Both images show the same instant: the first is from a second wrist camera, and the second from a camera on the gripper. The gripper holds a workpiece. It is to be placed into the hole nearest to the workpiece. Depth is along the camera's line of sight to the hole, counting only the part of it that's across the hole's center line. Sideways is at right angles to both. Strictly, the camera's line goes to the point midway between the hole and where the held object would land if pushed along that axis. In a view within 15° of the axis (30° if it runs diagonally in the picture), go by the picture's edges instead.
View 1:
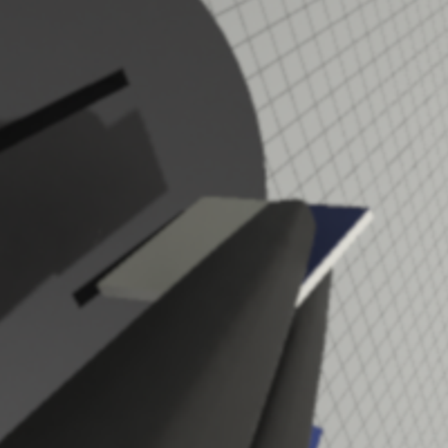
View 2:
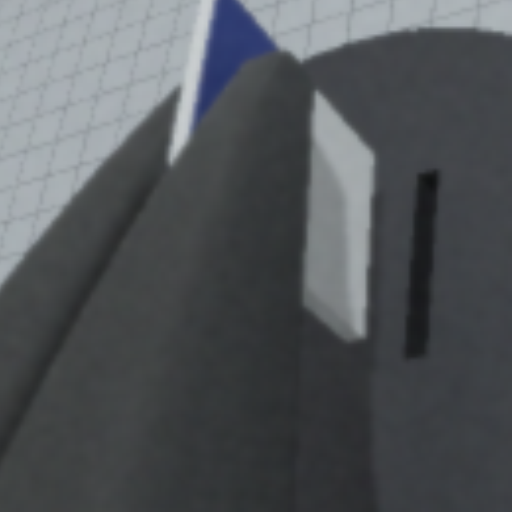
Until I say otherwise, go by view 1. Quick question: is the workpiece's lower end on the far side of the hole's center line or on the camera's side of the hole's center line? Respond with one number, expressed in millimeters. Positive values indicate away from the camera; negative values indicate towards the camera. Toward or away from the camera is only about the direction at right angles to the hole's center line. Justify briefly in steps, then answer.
View 1: leading end at (156, 242), hole at (135, 255)
View 2: leading end at (361, 245), hole at (421, 260)
Let g be the gap along the axis, d the offset away from view 1's camera, and s the offset downward in view 1
s ≈ -2.4 mm
In view 1 it looks 2.5 mm out along the axis: 0.71 g + 0.71 d + 0.01 s = 2.5
In view 2 it looks -3.7 mm across the axis (right is positive): 0.98 d + 0.22 s = -3.7
Solving: g = 6.8 mm, d = -3.2 mm
Answer: -3.2
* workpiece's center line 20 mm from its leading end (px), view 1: (264, 251)
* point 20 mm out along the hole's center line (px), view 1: (239, 264)
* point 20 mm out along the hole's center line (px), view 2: (329, 164)
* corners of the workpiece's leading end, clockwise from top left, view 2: (359, 160), (374, 156), (364, 338), (347, 342)
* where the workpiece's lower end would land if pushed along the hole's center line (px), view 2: (391, 275)
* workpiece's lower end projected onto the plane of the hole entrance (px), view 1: (120, 239)
